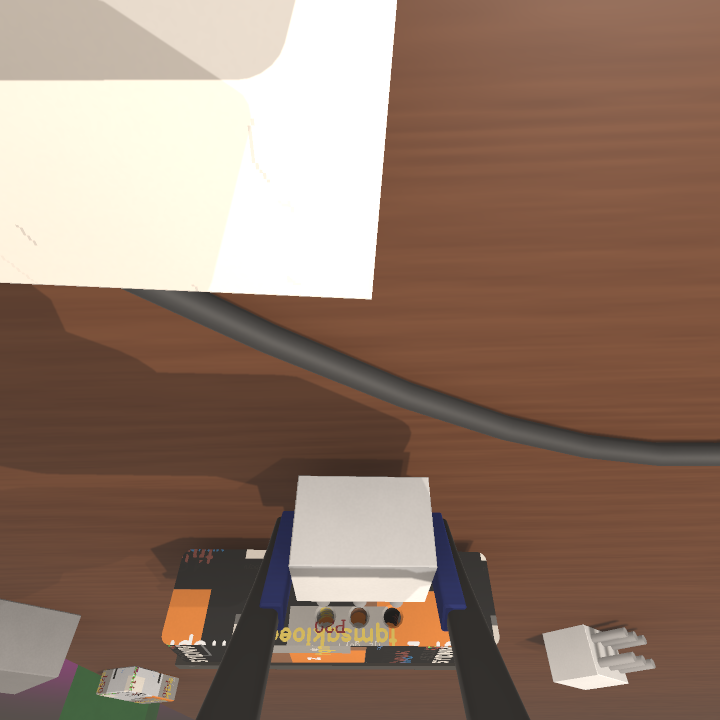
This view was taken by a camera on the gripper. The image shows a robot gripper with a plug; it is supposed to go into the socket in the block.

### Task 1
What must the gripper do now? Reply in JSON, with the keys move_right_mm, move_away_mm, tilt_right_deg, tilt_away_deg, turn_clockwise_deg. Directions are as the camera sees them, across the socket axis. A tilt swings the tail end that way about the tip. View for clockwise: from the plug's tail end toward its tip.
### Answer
{"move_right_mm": 0.0, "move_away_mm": -0.1, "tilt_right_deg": 0, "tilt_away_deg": 0, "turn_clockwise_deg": 0}
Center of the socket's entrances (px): (359, 598)
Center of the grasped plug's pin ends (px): (360, 580)
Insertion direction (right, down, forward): [-0.03, 0.69, 0.72]
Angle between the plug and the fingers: 61 deg
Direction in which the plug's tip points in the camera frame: [-0.03, 0.69, 0.72]
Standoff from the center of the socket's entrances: 17.8 mm
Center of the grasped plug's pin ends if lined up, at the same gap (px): (360, 581)
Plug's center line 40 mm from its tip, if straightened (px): (362, 530)
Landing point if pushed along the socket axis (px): (359, 597)
